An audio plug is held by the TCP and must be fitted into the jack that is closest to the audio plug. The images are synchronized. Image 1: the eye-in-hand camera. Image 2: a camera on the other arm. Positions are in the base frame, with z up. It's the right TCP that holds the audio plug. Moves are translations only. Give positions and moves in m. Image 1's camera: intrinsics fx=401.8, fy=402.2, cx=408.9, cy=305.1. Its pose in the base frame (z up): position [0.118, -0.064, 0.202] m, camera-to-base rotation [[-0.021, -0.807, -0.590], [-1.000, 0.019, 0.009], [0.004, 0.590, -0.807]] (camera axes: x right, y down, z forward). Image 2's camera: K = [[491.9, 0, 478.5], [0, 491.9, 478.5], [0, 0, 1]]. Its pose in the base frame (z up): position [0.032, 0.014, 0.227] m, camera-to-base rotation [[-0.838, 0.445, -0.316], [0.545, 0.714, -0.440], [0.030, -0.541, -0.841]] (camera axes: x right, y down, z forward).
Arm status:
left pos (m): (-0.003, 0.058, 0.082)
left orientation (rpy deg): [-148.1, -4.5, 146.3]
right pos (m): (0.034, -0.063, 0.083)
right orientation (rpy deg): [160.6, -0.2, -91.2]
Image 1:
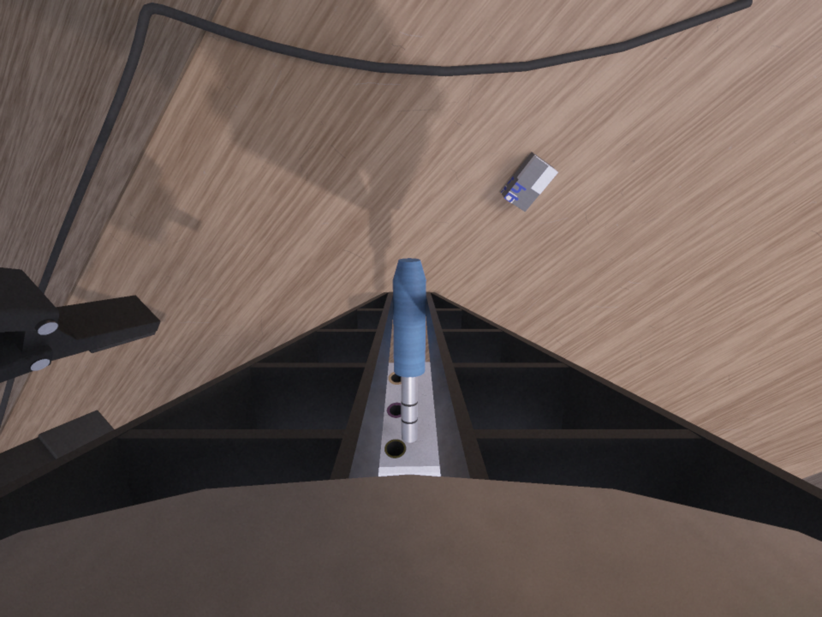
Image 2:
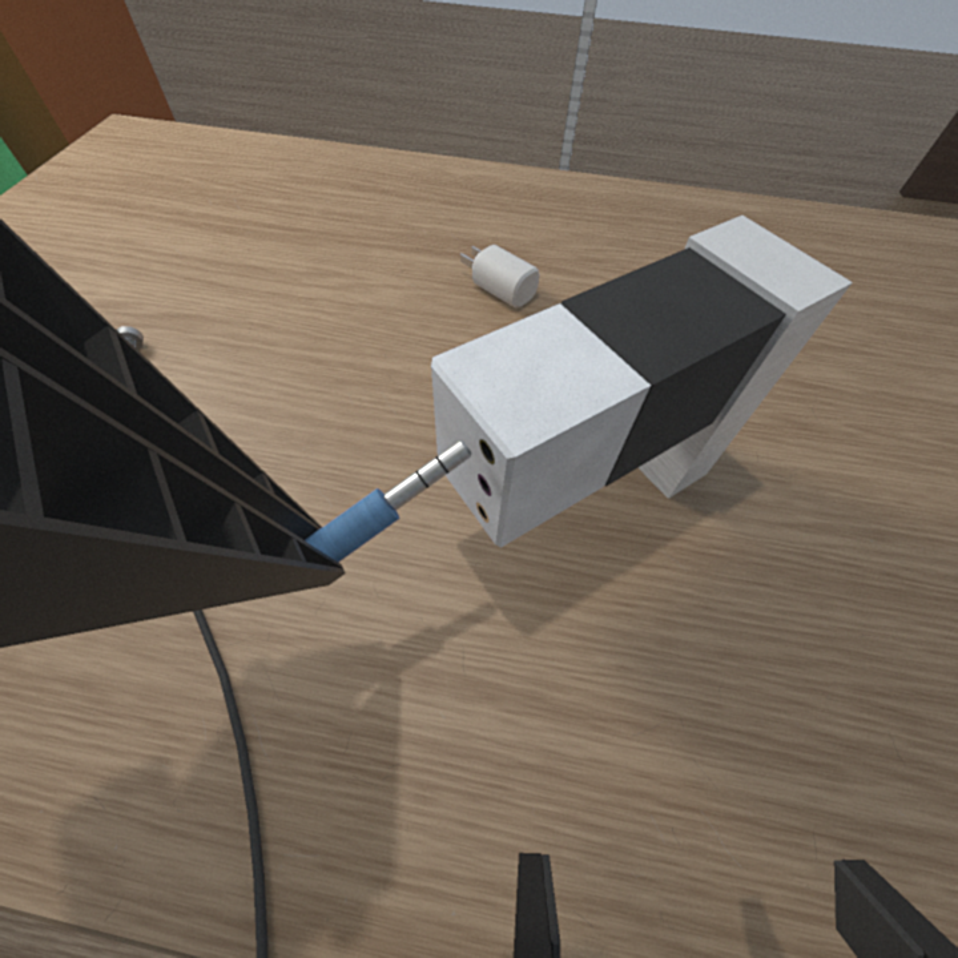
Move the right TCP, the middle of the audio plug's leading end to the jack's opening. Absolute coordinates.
(0.031, -0.057, 0.085)
